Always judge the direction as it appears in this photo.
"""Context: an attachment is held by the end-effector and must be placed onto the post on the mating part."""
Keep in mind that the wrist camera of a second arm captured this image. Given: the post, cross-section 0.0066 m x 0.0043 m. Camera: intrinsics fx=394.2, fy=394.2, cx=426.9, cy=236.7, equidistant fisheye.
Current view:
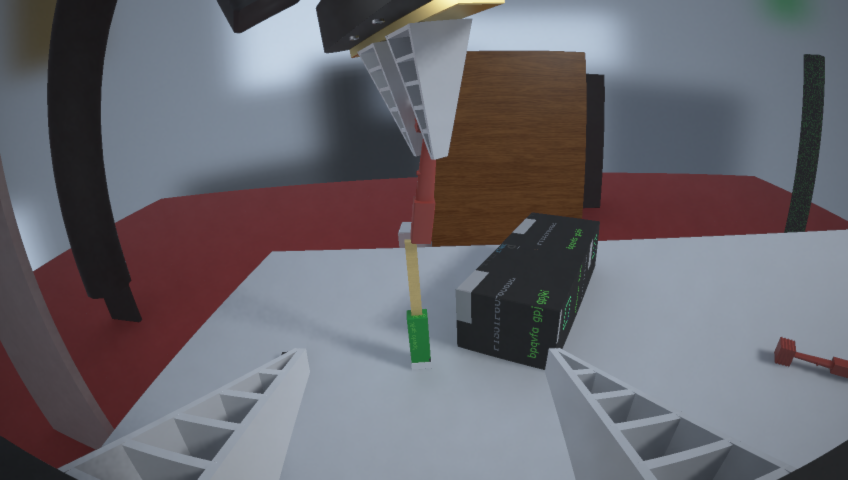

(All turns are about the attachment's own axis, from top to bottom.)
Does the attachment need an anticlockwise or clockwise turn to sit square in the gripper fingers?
Anticlockwise
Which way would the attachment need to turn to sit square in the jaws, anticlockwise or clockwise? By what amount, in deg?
Anticlockwise, 20 degrees
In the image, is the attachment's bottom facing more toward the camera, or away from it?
Away
